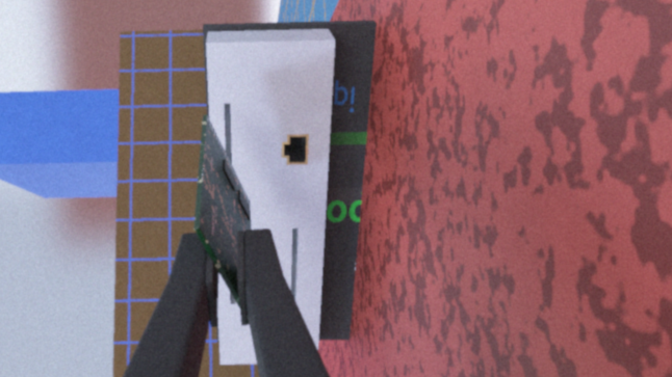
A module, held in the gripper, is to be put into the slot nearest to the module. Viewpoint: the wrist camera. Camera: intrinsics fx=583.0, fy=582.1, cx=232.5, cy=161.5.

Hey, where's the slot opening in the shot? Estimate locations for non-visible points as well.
(228, 151)

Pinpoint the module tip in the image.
(227, 160)

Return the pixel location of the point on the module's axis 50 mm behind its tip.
(227, 246)

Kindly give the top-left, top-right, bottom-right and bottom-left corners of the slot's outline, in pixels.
(223, 103), (230, 103), (232, 195), (226, 195)

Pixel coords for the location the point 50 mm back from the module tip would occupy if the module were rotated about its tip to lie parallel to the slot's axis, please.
(226, 233)

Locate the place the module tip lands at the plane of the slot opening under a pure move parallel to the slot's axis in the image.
(227, 135)

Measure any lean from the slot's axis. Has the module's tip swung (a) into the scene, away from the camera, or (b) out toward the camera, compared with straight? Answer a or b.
b

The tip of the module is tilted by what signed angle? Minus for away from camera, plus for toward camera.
+5°

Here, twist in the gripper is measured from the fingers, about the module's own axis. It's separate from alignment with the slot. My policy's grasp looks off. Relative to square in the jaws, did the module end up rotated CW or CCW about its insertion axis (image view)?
CCW

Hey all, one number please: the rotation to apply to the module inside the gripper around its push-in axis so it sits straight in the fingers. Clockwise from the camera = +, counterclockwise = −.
19°

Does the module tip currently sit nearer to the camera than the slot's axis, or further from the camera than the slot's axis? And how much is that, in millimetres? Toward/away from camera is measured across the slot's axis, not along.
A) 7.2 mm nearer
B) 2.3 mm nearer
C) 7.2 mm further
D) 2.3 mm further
A

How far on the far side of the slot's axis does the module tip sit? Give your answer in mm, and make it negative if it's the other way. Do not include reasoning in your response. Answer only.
-7.2

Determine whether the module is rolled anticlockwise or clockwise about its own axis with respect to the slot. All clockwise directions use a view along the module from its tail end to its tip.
Anticlockwise

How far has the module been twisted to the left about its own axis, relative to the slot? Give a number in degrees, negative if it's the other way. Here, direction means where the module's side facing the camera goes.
21
